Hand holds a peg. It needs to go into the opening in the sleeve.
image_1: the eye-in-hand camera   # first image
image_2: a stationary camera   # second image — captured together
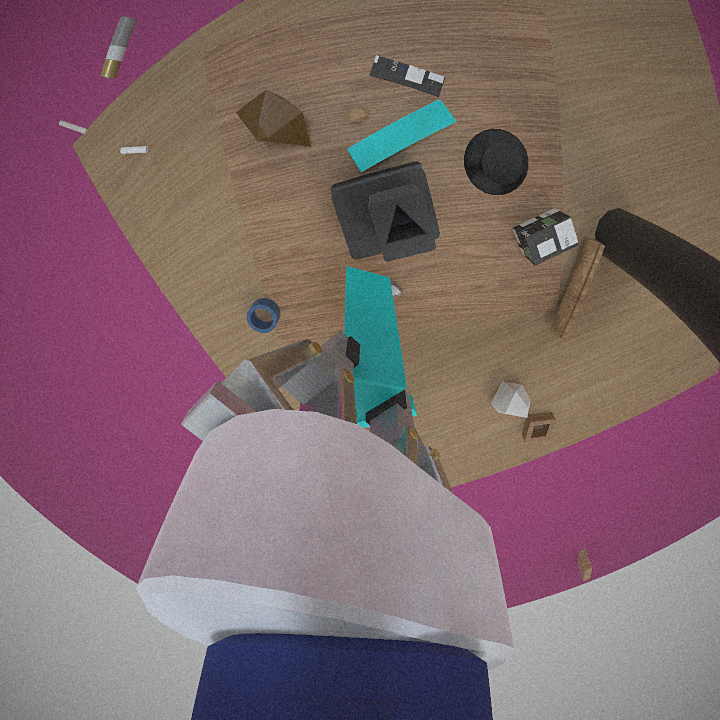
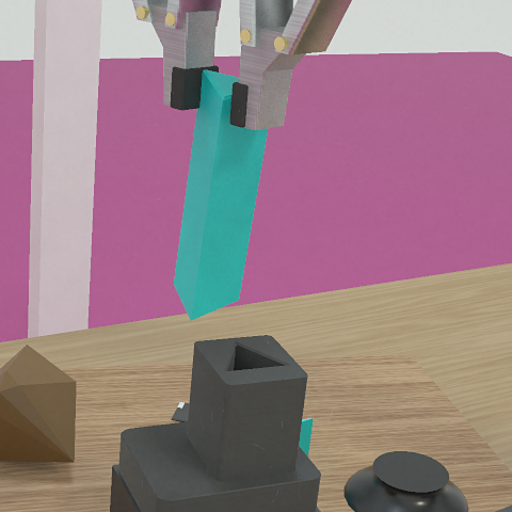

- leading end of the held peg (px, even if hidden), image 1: [364, 281]
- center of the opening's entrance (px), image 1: [403, 227]
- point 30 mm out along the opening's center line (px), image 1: [407, 239]
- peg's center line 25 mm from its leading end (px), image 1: [365, 304]
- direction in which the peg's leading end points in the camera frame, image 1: [-0.02, -0.67, 0.75]
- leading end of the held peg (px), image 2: [200, 303]
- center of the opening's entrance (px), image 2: [250, 358]
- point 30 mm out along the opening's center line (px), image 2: [256, 294]
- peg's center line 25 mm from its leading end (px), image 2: [209, 248]
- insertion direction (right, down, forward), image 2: [-0.11, 0.91, 0.39]
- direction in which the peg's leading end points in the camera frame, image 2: [-0.17, 0.84, 0.51]
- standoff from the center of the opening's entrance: 36.1 mm
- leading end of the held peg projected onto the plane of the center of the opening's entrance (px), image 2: [193, 384]
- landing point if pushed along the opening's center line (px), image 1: [365, 262]
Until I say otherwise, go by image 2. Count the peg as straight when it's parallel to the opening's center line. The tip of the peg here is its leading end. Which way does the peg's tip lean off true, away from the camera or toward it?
Away
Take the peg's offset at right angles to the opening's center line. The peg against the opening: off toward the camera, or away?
toward the camera
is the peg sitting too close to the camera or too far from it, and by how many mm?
too close to the camera, 28.5 mm
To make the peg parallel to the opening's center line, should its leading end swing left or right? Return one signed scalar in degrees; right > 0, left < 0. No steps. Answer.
3
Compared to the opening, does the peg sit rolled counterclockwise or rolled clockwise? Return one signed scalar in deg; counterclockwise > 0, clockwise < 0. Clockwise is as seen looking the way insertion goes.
26
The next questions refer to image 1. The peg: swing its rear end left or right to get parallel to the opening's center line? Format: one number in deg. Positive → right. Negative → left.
-1
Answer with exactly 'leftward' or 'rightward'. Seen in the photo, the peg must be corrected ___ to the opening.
rightward
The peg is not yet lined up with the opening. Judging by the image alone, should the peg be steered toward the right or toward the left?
Toward the right
